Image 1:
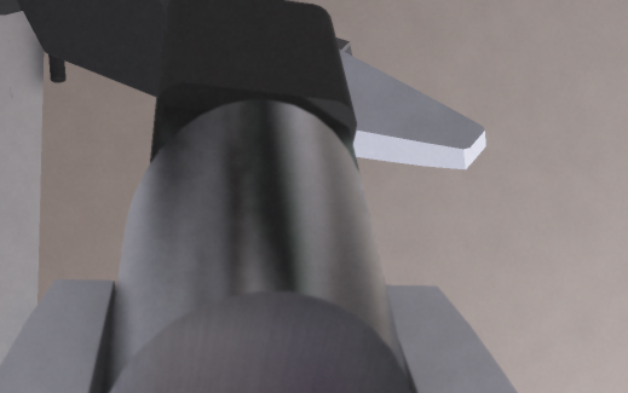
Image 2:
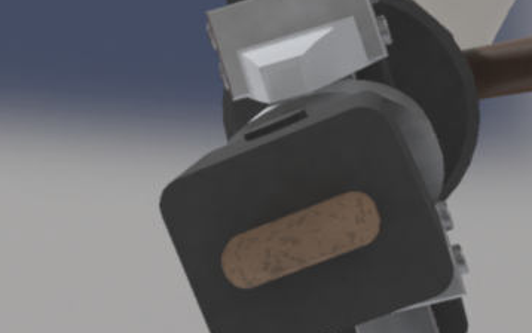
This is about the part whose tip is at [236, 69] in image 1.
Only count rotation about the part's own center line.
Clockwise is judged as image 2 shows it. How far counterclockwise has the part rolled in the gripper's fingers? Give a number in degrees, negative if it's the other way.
6

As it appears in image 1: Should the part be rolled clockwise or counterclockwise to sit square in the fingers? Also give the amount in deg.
counterclockwise, 6 deg

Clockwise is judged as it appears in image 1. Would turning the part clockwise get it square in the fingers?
no

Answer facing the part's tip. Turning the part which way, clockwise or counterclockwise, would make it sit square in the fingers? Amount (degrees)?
clockwise, 6 deg
